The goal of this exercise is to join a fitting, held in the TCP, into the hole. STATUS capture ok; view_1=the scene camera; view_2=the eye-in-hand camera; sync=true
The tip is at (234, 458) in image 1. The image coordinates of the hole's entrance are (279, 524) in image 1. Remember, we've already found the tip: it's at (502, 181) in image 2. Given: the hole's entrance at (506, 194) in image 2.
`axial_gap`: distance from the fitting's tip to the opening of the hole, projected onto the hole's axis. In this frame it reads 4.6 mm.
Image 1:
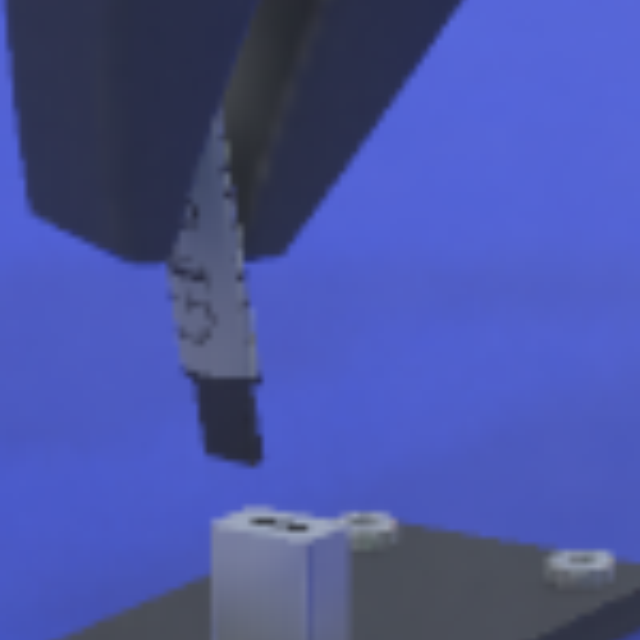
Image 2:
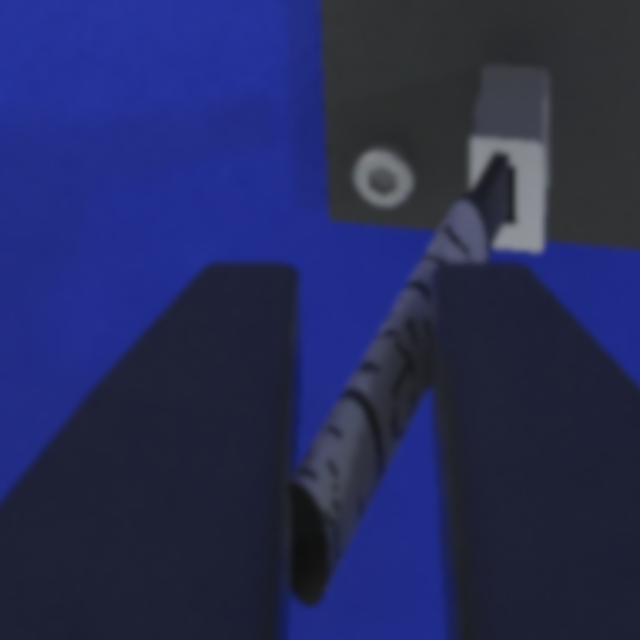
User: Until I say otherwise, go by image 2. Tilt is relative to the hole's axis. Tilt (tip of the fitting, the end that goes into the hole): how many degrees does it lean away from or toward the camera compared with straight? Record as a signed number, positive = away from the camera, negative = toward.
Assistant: -4°
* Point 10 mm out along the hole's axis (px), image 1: (276, 396)
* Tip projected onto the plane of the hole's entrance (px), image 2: (506, 146)
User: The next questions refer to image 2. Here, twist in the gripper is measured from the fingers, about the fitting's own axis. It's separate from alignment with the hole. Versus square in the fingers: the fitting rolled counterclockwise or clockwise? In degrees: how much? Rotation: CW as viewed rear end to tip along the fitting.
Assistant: Counterclockwise, 1°
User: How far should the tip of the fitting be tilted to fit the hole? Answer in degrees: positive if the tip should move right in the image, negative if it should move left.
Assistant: -14°
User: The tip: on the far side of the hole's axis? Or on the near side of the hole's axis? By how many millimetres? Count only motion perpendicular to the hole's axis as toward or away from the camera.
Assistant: Near side, 4.0 mm
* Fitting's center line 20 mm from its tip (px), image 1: (198, 224)
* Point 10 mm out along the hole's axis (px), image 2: (496, 279)
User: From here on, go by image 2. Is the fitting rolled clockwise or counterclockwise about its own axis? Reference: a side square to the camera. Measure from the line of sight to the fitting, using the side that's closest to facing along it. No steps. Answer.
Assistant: Counterclockwise
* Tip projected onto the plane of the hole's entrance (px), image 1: (235, 516)
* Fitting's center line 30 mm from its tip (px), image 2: (313, 525)
